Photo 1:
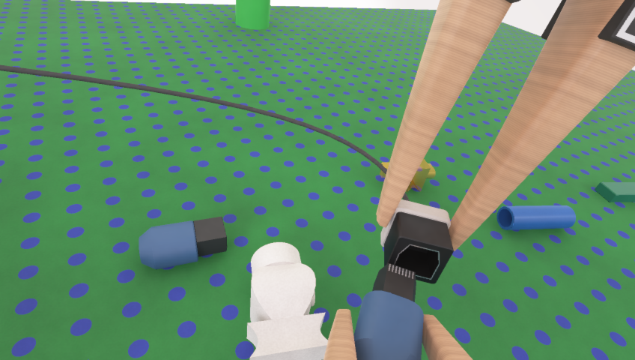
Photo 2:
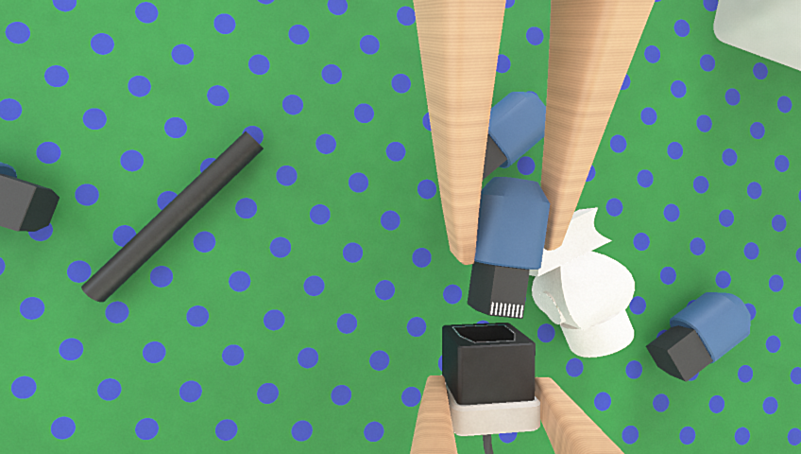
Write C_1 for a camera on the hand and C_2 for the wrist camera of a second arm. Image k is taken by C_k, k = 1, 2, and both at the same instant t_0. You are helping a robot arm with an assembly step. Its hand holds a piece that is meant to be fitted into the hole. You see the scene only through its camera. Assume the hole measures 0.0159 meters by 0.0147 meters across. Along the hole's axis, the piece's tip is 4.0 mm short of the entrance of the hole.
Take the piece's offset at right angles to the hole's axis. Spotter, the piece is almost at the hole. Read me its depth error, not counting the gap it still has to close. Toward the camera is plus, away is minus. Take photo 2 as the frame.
-10 mm
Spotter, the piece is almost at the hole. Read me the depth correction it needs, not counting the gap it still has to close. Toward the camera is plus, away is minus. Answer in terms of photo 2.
+10 mm
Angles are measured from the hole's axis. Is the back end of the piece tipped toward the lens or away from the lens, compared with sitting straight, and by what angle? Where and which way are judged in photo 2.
Away from the lens, 4°
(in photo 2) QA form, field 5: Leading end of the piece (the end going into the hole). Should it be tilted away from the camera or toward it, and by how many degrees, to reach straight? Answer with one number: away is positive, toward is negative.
4°
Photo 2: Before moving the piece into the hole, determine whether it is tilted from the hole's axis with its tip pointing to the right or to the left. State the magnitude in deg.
7° left
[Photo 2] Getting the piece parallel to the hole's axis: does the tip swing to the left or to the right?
right
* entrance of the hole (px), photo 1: [417, 261]
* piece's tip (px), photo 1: [396, 278]
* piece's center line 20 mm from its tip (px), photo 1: [390, 320]
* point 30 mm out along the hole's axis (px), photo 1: [425, 328]
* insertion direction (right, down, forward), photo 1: [0.16, -0.52, 0.84]
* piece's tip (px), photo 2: [497, 311]
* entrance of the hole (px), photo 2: [485, 333]
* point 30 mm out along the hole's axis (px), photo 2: [486, 230]
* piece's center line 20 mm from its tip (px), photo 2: [505, 247]
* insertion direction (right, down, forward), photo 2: [0.01, 1.00, 0.06]
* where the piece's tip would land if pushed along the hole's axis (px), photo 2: [497, 324]
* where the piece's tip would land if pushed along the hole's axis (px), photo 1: [396, 271]
